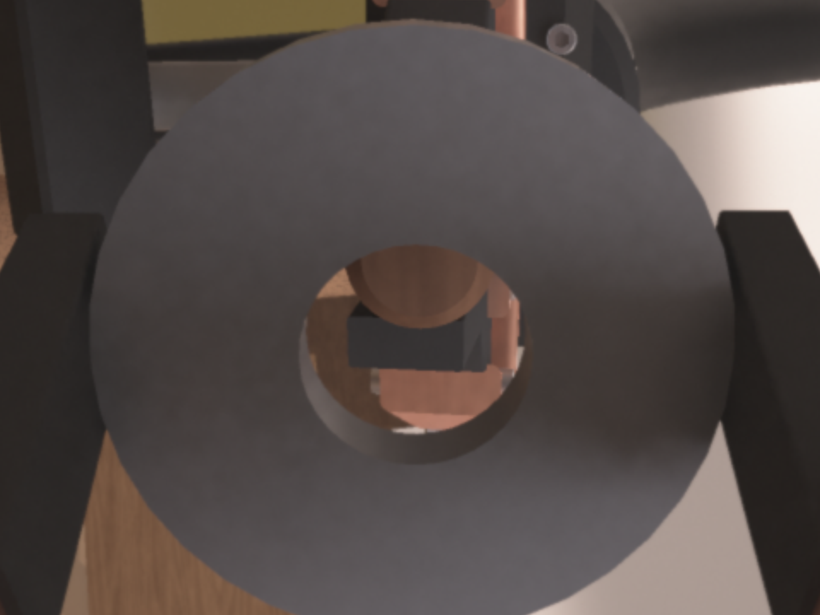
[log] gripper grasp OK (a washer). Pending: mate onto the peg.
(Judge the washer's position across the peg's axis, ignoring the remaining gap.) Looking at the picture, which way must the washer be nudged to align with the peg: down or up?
Down
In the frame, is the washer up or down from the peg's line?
It's up from the line in the frame.
